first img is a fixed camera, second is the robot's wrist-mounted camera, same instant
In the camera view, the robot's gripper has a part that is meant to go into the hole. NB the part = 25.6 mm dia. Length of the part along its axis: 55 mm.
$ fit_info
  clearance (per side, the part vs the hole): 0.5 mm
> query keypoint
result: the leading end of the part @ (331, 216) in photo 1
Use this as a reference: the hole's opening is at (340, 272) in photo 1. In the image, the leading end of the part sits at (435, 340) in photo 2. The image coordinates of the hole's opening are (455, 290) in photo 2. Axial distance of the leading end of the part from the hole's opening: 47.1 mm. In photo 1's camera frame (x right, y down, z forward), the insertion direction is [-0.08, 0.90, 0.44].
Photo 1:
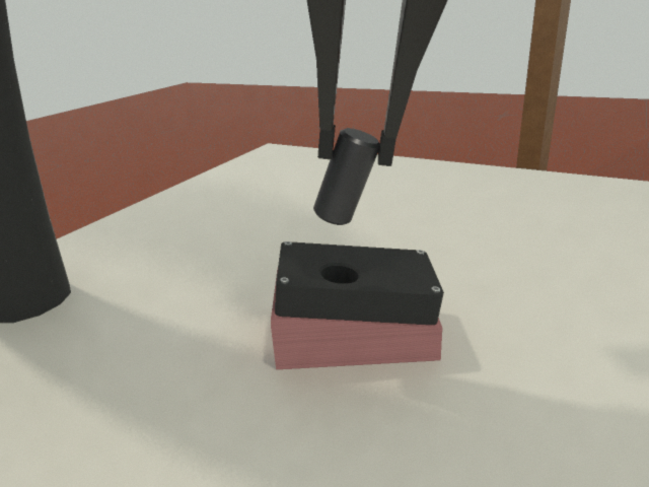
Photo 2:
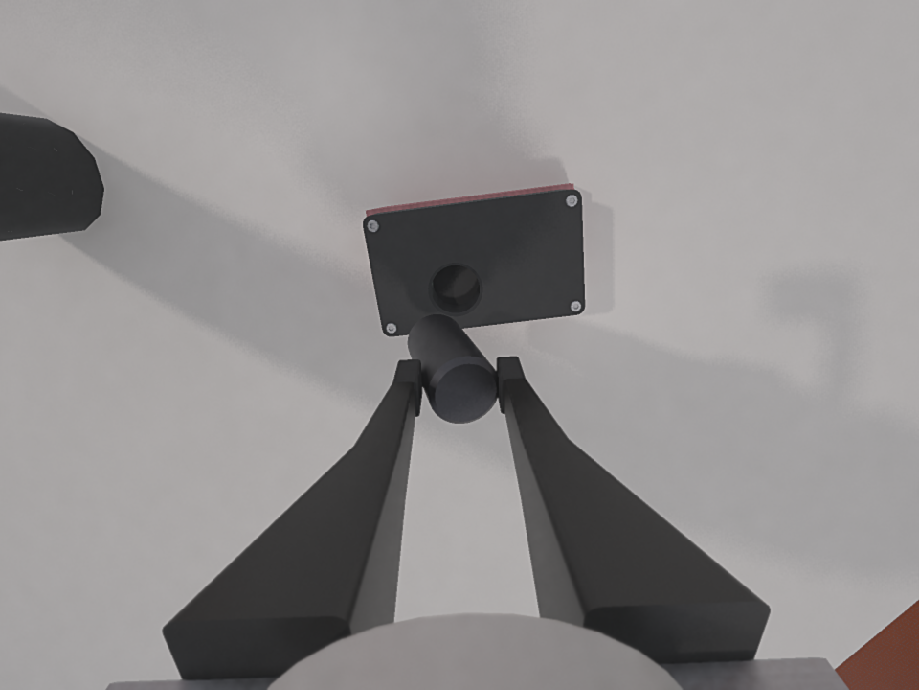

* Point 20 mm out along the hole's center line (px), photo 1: (342, 247)
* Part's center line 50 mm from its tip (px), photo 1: (358, 143)
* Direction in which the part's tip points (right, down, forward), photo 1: [-0.31, 0.83, 0.45]
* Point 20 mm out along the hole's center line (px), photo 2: (455, 298)
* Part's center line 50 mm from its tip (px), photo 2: (462, 386)
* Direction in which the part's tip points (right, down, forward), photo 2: [-0.24, -0.34, 0.91]
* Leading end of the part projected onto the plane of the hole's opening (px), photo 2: (439, 312)
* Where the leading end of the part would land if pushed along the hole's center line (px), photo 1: (325, 280)
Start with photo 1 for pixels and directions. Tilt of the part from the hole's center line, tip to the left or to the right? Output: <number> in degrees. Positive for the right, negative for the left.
-14
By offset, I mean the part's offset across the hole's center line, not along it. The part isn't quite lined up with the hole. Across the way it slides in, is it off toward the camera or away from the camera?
toward
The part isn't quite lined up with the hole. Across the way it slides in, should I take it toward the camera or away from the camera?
away
